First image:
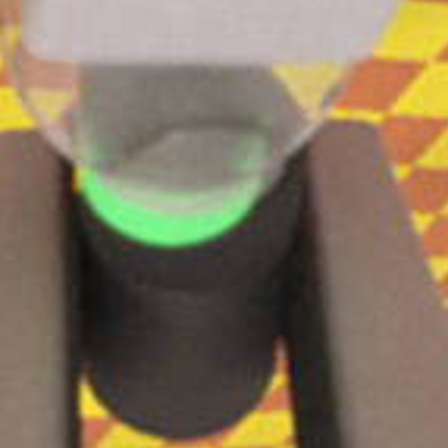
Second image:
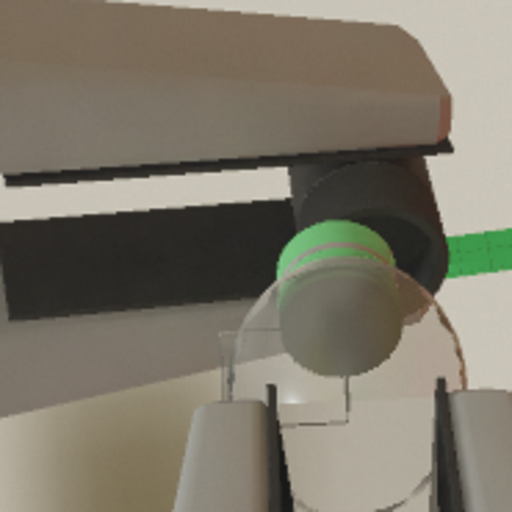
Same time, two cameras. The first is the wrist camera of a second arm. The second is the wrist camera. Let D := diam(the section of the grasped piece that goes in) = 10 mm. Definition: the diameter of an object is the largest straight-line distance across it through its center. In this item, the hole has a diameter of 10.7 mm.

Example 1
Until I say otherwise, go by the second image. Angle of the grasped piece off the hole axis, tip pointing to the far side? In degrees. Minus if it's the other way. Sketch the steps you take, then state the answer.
If it were straight, the grasped piece would be seen about 35° from end-on
It's seen about 34° from end-on
Its back end leans 35 - 34 = 1° to the near side, so its tip points to the far side
=> 1

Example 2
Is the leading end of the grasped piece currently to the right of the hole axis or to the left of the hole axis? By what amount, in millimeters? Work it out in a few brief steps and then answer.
Tip at [335, 268], hole at [376, 266]
Gap along the axis ≈ 2.4 mm
Pushed straight in, it lands at [333, 252]
Its miss has a component of 39.8 px left
Scale that way ≈ 11.53 px/mm
Offset = 39.8 / 11.53 = 3.5 mm
=> 3.5 mm left

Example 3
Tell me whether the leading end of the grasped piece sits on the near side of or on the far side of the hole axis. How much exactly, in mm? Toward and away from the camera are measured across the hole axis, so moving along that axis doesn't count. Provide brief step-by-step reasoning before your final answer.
The second image: tip at [335, 268], hole at [376, 266]
The first image: tip at [171, 165], hole at [193, 132]
Let g be the gap along the axis, d the offset away from the second image's camera, and s the offset to the right in the second image
s ≈ -3.5 mm
In the second image it looks -0.5 mm out along the axis: 0.58 g + 0.81 d + 0.02 s = -0.5
In the first image it looks -1.1 mm across the axis (right is positive): 0.95 d - 0.32 s = -1.1
Solving: g = 2.5 mm, d = -2.3 mm
=> 2.3 mm to the near side
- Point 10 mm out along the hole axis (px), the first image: [201, 23]
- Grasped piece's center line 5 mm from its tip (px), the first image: [173, 115]
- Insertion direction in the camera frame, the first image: [-0.06, 0.73, 0.69]
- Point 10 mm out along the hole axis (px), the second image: [390, 336]
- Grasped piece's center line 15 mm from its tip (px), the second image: [346, 376]
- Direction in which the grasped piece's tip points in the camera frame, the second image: [-0.09, -0.47, 0.88]
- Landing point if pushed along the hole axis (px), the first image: [169, 191]
